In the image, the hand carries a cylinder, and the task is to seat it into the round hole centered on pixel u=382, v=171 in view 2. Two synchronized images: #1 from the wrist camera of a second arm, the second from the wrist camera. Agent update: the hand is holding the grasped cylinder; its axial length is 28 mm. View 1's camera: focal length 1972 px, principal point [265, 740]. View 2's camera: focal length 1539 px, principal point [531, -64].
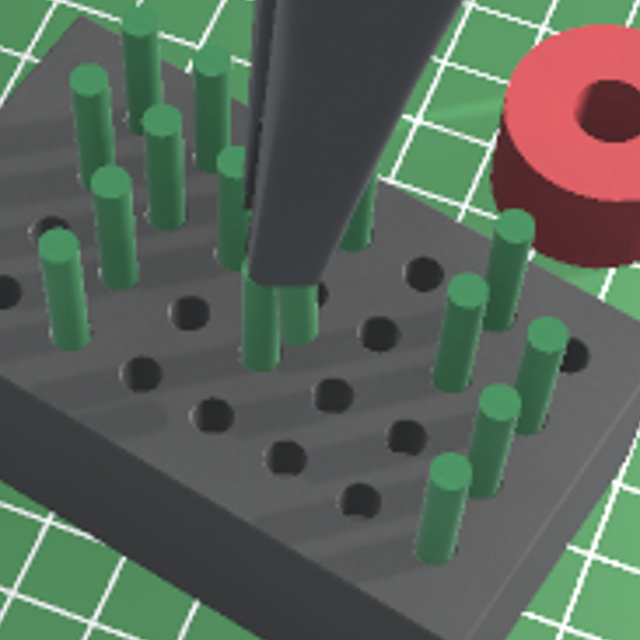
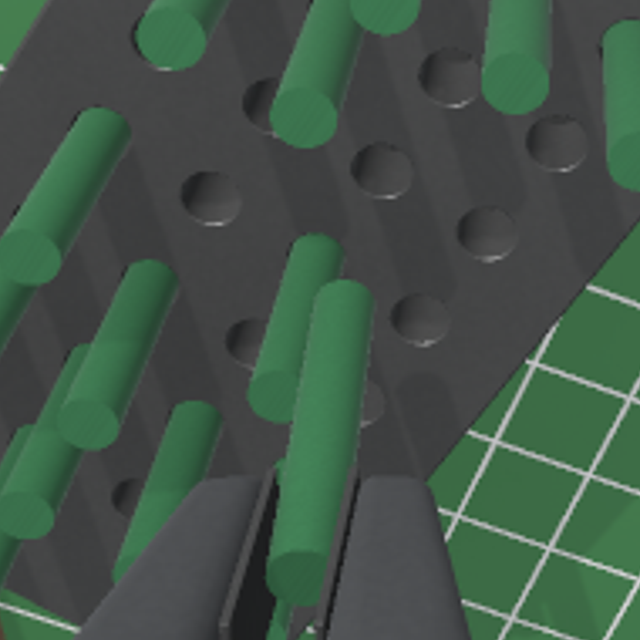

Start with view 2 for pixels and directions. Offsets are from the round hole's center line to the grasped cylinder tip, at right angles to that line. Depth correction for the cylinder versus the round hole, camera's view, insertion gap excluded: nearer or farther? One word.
nearer
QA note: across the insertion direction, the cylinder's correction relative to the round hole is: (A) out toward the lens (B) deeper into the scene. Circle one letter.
A
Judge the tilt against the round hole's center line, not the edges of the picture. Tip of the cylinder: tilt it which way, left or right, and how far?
3° to the right
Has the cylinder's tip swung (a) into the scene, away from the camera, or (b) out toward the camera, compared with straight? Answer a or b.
b
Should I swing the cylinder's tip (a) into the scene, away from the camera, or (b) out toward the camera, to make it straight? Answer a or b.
a
